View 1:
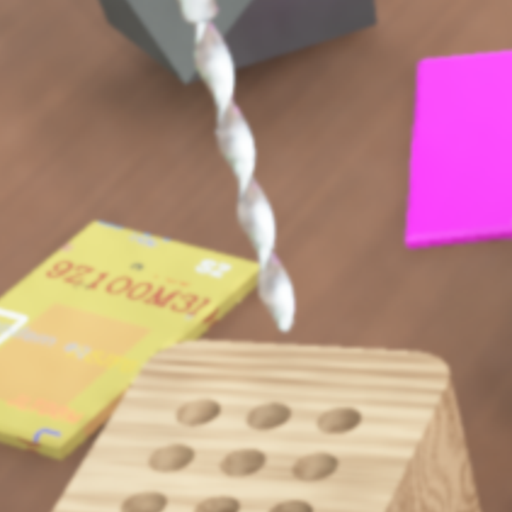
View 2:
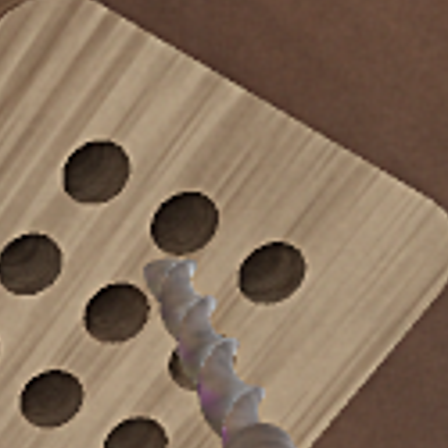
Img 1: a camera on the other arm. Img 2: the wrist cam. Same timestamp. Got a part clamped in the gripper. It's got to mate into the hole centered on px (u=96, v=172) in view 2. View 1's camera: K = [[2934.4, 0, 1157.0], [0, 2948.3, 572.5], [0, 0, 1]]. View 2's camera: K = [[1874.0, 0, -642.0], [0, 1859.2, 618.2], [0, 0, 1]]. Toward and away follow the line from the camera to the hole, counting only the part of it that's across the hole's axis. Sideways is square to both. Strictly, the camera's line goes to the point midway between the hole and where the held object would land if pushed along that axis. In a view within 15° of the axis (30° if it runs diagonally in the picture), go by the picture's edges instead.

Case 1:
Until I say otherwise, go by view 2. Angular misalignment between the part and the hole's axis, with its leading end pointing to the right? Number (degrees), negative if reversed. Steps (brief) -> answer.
Leading end at (169, 268)
30 mm back along its center line: (244, 425)
If it were straight, that would be at (343, 428)
The difference has a component of 95.3 px to the left
At about 19.35 px/mm, that's 95.3 / 19.35 = 4.9 mm
Its rear end leans asin(4.9 / 30) = 9° that way, so its leading end points to the right
Answer: 9
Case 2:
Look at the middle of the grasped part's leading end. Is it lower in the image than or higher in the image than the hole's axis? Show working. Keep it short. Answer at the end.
Leading end at (169, 268), hole at (96, 172)
Gap along the axis ≈ 14.7 mm
Pushed straight in, it lands at (108, 213)
Its miss has a component of 40.5 px toward the bottom of the picture
Scale that way ≈ 13.57 px/mm
Offset = 40.5 / 13.57 = 3.0 mm
Answer: lower
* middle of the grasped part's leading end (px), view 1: (284, 323)
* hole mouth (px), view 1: (339, 420)
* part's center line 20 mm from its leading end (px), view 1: (236, 146)
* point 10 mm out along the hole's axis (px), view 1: (320, 346)
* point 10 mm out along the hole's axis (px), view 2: (135, 207)
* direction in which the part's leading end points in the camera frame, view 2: [0.24, -0.44, 0.86]
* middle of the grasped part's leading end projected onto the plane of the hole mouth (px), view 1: (313, 434)
